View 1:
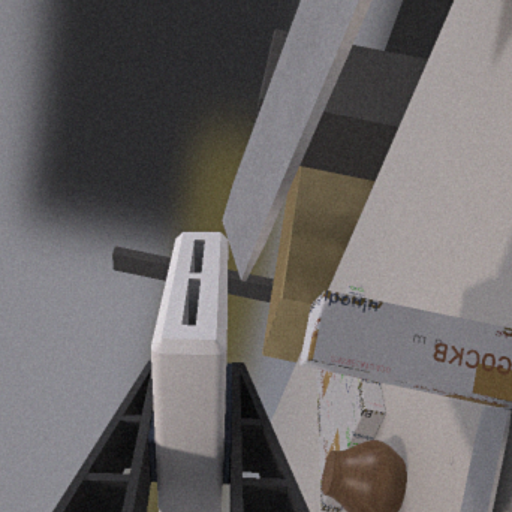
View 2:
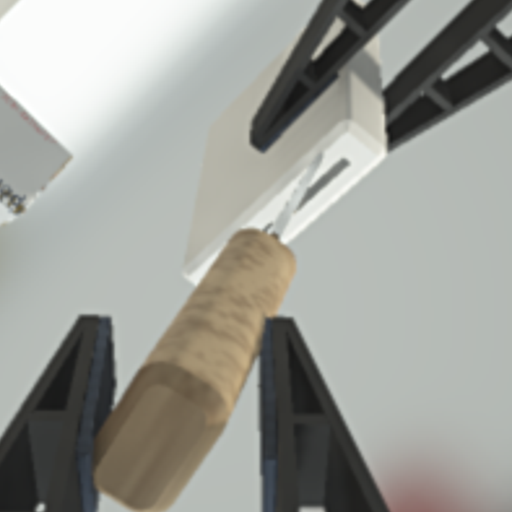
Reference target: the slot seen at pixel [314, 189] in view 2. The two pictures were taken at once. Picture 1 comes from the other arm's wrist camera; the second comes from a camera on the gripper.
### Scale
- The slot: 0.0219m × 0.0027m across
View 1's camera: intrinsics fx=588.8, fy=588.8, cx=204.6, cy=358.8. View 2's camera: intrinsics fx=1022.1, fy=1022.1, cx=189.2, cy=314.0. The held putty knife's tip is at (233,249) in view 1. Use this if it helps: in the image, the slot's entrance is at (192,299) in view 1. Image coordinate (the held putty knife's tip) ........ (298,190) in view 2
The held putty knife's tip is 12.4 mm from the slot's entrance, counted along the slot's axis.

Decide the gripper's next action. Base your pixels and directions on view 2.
Swing the held putty knife's back end 7° right and 19° to the far side, pivoting on its tip. Roll it 12° clockwise, as seen from its back end. Move the held putty knife 3.7 mm right and 7.9 mm to the far side. Then guide it straight in.

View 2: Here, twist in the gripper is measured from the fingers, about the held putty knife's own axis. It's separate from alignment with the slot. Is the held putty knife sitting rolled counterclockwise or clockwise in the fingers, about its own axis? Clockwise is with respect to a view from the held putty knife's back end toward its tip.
clockwise

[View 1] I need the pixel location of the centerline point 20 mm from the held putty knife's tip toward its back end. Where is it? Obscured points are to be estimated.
(273,148)

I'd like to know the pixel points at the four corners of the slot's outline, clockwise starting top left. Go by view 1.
(188,278), (201,278), (195,325), (181,325)

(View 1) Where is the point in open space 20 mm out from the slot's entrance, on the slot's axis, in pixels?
(191,202)

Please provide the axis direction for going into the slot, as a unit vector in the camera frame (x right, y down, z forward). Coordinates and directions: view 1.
[-0.01, 0.85, 0.52]

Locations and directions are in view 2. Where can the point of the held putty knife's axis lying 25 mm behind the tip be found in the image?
(280,221)

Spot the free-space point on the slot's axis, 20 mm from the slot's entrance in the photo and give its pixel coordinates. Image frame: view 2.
(313,239)

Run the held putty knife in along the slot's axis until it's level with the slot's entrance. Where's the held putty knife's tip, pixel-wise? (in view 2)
(299,160)

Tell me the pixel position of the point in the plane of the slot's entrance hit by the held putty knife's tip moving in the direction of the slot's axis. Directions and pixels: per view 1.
(231,308)

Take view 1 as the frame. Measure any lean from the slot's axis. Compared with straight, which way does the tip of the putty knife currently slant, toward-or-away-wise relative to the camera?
Away from the camera

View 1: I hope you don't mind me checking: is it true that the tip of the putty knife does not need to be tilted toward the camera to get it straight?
No
